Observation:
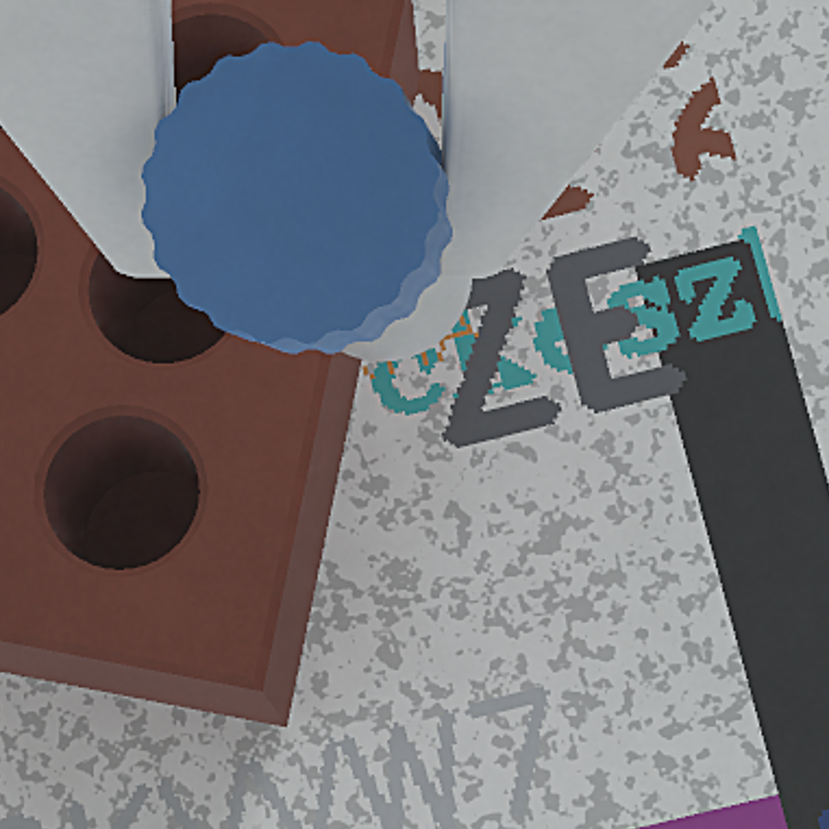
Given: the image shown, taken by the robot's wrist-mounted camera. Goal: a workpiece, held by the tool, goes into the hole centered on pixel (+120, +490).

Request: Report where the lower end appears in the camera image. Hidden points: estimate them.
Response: (385, 274)
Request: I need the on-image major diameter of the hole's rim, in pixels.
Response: 158 px
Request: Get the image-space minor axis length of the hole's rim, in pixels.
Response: 152 px
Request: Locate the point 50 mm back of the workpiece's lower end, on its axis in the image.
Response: (301, 203)
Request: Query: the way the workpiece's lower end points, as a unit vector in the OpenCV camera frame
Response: [0.17, -0.05, 0.98]
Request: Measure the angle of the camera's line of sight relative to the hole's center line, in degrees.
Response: 14 deg
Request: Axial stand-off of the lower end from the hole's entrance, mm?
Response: Can't tell exactly when looking along the axis: probably 38 to 63 mm. A look from the side would settle it.
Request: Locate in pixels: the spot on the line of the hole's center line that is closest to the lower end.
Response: (33, 363)
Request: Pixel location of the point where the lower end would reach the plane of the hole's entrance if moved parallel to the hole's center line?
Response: (409, 418)
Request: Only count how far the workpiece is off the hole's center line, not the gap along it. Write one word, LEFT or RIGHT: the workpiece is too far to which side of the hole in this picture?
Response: RIGHT
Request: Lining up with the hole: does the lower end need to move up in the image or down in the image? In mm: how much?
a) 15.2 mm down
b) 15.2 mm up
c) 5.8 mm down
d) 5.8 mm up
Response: c
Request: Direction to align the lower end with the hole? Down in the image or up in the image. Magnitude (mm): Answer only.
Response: down, 5.8 mm
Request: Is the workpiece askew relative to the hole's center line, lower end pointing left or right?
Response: right
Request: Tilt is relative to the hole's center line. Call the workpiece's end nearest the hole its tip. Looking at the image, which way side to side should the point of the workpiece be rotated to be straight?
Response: Left
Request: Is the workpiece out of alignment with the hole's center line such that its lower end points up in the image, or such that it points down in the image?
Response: up
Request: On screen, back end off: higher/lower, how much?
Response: Lower, 12°
